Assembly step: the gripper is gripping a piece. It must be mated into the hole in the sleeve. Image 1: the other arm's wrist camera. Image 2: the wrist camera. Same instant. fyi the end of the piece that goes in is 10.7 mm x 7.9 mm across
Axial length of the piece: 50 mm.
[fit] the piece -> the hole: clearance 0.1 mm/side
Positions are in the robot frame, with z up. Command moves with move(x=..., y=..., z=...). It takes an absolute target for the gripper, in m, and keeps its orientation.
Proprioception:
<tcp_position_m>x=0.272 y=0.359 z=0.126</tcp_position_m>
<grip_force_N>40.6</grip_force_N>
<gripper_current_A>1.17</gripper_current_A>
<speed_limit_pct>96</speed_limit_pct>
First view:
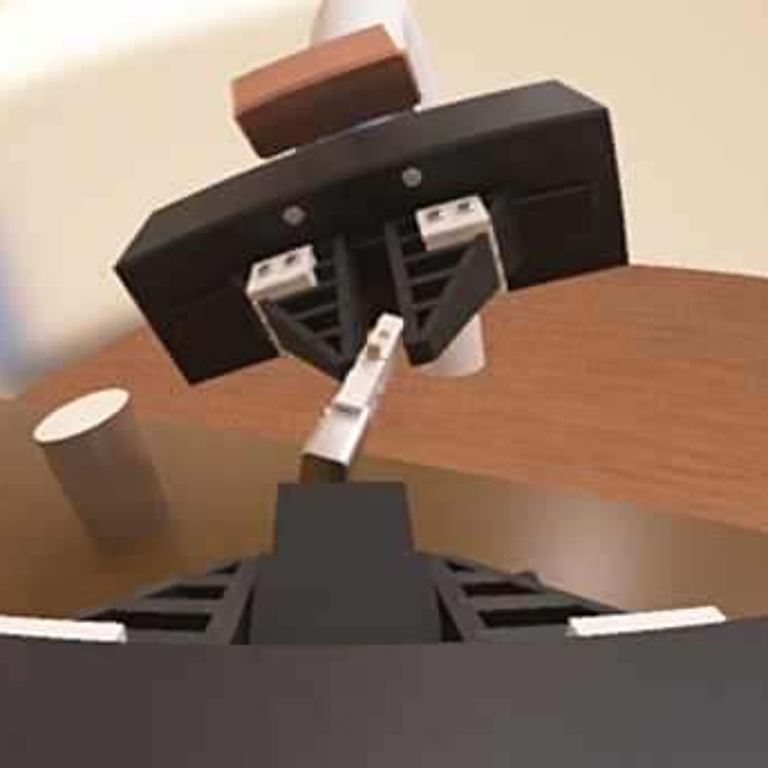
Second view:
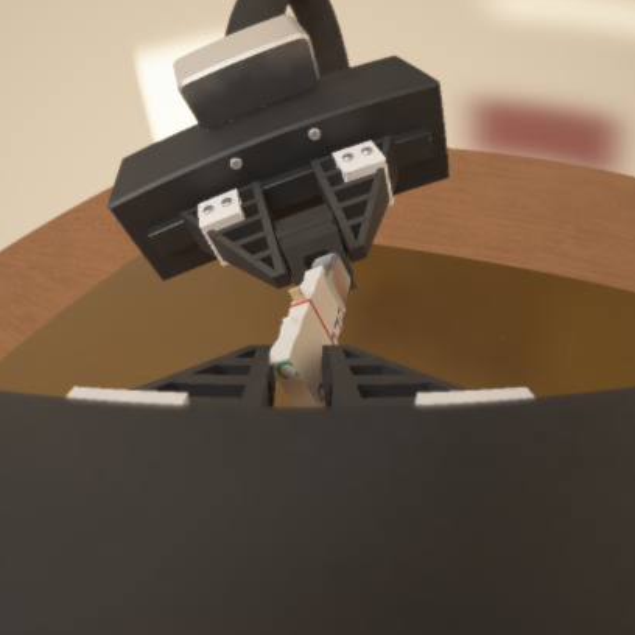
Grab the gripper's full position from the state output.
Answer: x=0.272 y=0.359 z=0.126
